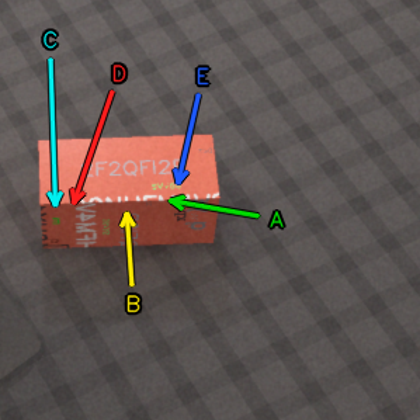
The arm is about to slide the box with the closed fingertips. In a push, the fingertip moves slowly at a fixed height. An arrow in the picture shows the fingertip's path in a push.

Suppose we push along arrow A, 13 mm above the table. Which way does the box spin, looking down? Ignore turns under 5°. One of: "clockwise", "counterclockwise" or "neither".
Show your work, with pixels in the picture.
The push goes from (257, 215) to (171, 200).
In the picture, it goes mostly left.
The center of mass is at (126, 192).
The push's line passes through the center of mass.
Pushing left, through the center of mass, slides it with almost no turn.
Answer: neither
